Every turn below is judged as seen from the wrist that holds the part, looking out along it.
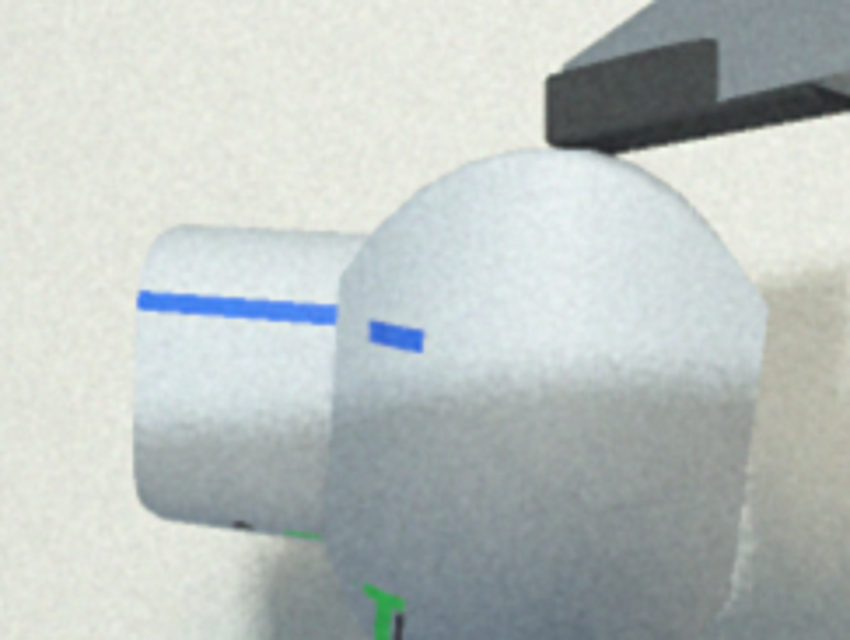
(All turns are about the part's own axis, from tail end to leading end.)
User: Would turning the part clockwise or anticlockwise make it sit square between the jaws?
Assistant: Clockwise
